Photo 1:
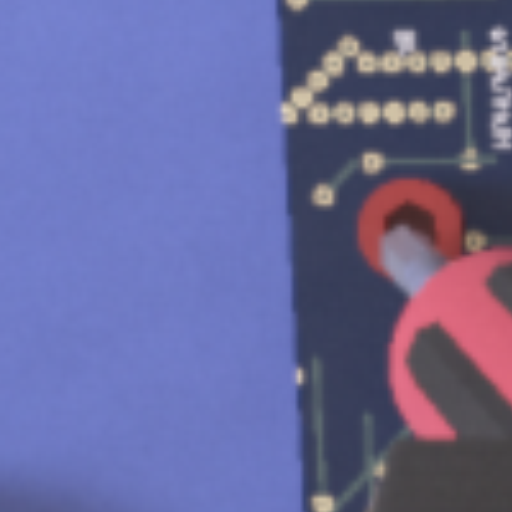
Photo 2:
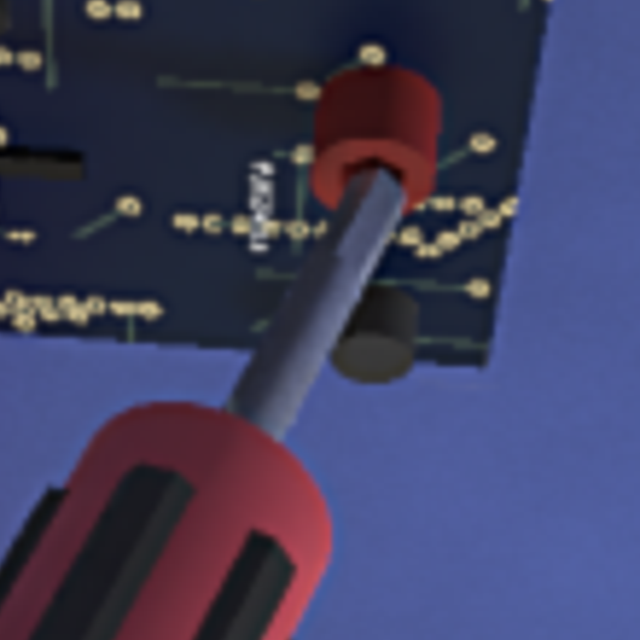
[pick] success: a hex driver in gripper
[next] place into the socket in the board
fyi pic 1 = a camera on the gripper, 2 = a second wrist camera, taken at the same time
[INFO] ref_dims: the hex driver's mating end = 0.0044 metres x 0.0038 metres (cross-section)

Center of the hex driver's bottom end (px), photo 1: (402, 249)
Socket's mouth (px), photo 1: (410, 230)
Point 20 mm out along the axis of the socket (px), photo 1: (391, 231)
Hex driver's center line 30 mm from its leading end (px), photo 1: (491, 346)
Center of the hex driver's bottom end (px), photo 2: (378, 192)
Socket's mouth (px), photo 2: (371, 179)
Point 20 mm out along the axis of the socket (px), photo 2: (351, 422)
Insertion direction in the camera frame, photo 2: [0.10, -0.92, 0.37]
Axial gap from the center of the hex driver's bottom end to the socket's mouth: 2 mm
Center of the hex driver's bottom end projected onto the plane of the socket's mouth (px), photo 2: (380, 165)
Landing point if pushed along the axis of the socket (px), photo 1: (404, 249)
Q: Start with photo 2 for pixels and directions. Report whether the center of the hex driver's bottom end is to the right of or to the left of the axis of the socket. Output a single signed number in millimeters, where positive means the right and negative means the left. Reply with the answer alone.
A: 1
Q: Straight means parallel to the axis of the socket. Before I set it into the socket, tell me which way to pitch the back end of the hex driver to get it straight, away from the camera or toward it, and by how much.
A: Away from the camera by 15°
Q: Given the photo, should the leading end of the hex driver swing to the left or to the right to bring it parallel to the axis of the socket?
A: Left
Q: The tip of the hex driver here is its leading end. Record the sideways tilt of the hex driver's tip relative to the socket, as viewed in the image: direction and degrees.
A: Right, 16°
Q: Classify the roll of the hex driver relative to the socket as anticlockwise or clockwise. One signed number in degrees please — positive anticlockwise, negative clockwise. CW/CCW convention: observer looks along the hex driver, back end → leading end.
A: -1
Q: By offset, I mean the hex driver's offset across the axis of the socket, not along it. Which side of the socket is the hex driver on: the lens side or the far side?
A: the lens side
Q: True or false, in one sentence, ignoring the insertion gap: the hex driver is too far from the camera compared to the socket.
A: False, it is not too far from the camera.
